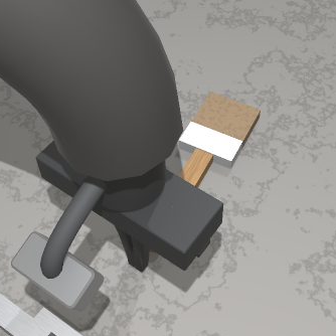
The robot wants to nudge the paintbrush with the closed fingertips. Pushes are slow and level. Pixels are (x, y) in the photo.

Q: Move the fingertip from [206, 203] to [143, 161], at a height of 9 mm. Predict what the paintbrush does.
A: It slides, and turns clockwise by about 40° (seen from above).

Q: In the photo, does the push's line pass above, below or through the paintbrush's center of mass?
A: Below it
